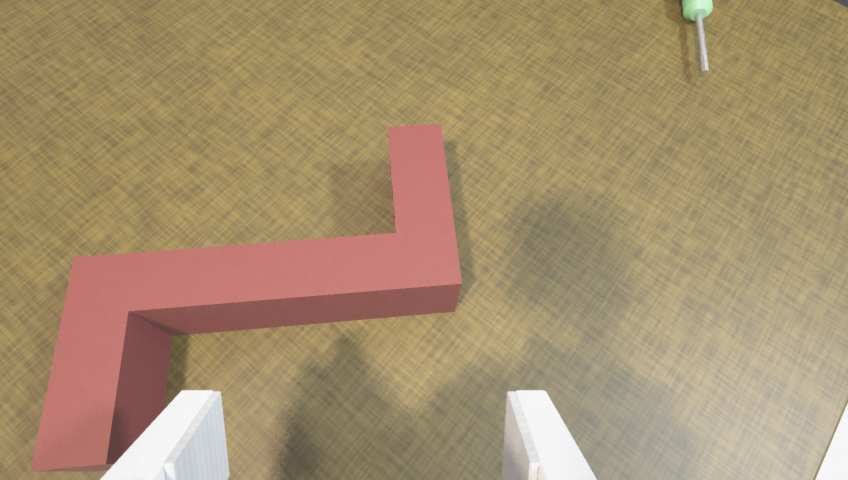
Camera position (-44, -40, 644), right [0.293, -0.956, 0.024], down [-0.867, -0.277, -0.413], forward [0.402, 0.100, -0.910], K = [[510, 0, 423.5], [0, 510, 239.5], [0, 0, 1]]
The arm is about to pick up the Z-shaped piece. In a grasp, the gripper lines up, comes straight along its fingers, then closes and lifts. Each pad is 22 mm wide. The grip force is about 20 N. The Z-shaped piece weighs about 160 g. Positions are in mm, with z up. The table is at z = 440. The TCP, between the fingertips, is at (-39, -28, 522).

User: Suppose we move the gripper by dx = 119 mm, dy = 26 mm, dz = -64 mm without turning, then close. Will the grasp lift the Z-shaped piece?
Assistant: Yes.

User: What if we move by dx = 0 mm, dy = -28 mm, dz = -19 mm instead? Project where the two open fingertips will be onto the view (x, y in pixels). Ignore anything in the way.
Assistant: (353, 473) and (597, 473)

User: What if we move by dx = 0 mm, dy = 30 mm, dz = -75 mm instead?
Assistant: (218, 421) and (390, 421)

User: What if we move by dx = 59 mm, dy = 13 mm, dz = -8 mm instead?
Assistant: (285, 209) and (501, 211)

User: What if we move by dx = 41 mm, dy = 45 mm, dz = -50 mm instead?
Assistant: (208, 284) and (384, 285)

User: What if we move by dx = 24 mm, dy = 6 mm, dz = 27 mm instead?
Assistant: (209, 289) and (527, 291)

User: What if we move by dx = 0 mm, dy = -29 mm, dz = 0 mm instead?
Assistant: (348, 475) and (631, 474)

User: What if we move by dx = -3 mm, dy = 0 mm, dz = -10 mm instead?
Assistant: (234, 449) and (493, 449)
